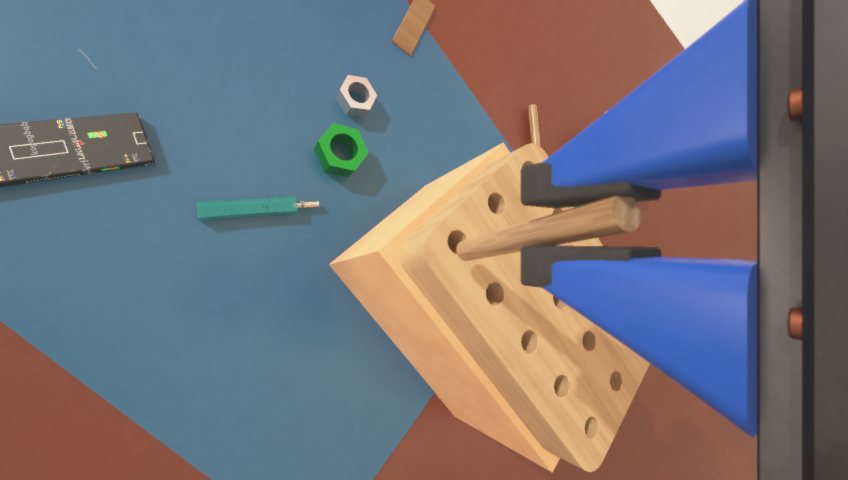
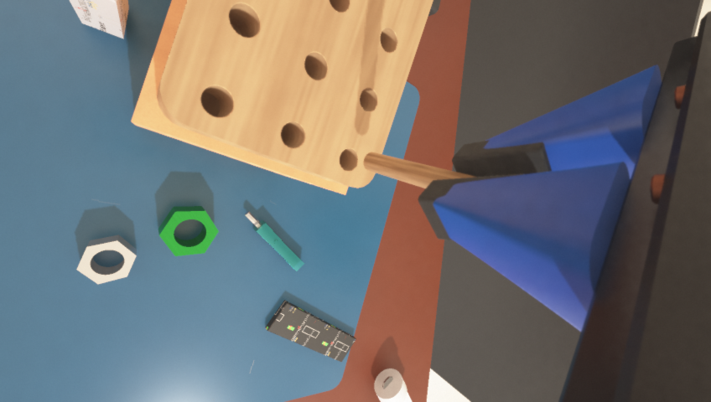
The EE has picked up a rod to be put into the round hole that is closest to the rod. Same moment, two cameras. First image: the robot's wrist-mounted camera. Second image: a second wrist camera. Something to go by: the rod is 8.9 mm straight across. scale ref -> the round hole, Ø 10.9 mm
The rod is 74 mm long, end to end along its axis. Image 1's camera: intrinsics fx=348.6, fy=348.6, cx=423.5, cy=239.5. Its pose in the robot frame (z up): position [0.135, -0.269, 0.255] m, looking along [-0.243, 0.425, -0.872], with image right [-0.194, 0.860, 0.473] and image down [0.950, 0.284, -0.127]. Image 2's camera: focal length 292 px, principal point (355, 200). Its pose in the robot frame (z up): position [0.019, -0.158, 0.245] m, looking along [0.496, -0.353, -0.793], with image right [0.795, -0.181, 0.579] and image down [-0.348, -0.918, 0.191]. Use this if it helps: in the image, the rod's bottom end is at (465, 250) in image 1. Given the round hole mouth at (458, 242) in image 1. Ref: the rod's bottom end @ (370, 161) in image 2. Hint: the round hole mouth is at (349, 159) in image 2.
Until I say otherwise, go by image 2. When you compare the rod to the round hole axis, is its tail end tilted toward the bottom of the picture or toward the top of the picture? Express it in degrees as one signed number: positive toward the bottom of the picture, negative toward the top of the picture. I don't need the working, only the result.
5

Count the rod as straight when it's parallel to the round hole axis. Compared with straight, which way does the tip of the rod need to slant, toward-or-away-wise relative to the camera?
Away from the camera

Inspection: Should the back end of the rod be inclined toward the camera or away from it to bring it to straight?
The back end should be inclined 3° toward the camera.

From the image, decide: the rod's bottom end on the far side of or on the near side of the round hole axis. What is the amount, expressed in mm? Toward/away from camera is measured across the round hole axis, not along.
5.8 mm to the far side

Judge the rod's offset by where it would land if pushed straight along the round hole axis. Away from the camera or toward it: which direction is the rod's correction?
Toward the camera.
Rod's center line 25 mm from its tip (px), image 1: (500, 242)
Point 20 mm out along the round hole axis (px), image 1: (486, 235)
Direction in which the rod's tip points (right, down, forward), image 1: [-0.38, 0.14, 0.91]
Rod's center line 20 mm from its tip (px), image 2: (401, 169)
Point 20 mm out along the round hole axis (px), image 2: (374, 163)
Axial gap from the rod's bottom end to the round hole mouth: 9.8 mm
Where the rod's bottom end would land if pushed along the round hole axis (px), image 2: (358, 159)
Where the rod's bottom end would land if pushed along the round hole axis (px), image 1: (453, 252)
